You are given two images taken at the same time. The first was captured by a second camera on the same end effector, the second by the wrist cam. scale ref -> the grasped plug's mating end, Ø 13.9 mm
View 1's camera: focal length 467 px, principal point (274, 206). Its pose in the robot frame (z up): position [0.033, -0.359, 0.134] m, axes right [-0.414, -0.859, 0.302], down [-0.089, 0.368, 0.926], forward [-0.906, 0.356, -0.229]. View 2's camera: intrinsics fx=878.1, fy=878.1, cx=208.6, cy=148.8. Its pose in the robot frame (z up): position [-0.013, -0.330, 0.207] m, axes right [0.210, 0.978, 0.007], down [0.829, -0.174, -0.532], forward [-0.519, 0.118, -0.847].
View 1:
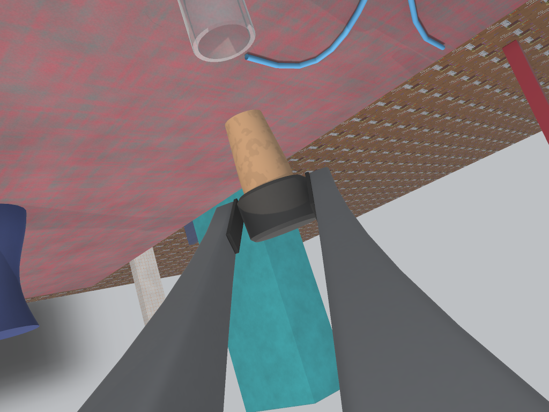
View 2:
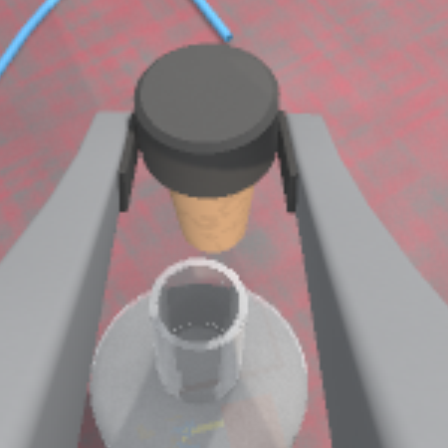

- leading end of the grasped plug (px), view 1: (243, 119)
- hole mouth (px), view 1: (224, 42)
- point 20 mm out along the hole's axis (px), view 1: (245, 107)
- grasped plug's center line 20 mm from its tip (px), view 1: (269, 186)
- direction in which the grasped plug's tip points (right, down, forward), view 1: [-0.36, -0.92, 0.14]
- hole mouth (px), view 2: (198, 302)
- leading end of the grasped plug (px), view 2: (213, 224)
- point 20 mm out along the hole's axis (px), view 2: (198, 254)
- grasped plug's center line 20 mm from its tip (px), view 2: (209, 147)
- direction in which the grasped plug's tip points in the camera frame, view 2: [0.03, 0.61, 0.79]
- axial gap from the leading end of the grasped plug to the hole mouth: 20 mm
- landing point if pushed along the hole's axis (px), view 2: (212, 275)
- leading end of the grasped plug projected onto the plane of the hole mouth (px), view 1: (222, 55)
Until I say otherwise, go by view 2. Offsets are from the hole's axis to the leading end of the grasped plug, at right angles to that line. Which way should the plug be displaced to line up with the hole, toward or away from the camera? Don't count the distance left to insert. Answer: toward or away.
toward
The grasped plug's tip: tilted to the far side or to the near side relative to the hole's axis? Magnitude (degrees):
6 deg to the near side
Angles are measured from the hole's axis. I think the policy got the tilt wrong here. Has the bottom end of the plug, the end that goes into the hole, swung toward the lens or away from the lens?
toward
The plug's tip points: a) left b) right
b
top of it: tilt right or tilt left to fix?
right
